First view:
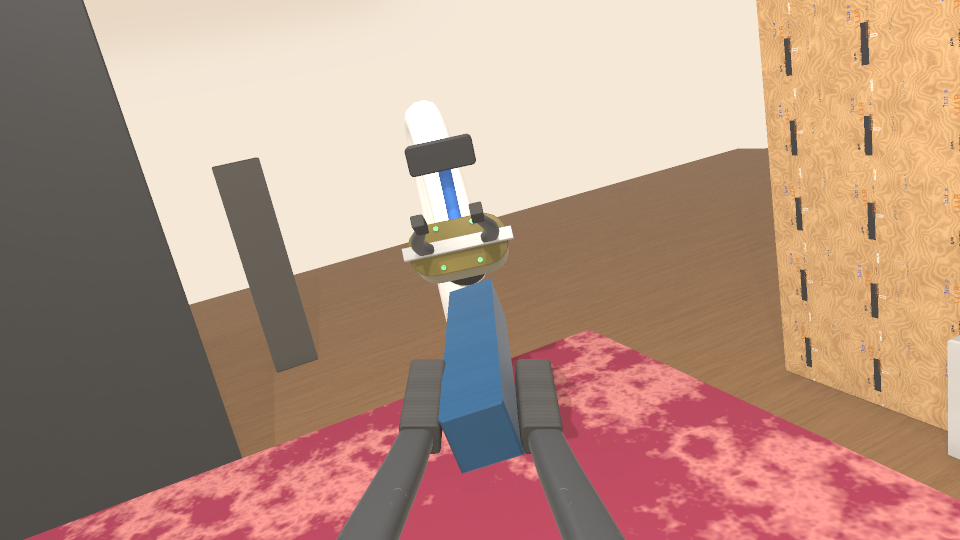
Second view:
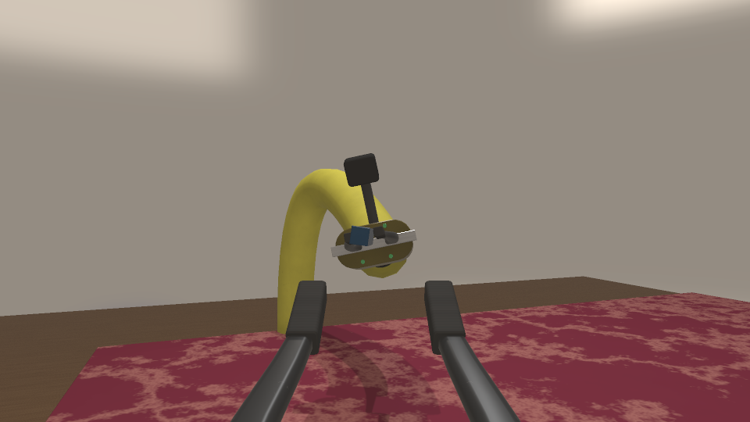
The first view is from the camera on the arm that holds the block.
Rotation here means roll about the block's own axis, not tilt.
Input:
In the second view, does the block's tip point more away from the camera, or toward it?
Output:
toward
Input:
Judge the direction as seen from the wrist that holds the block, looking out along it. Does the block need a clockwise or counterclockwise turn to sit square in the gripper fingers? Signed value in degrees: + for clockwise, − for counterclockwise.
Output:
20
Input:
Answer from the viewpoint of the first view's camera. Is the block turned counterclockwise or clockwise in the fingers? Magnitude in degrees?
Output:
counterclockwise, 20°
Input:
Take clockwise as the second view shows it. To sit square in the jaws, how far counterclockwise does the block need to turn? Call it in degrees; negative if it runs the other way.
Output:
20
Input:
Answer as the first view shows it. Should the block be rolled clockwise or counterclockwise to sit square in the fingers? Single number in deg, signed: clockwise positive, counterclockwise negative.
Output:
20
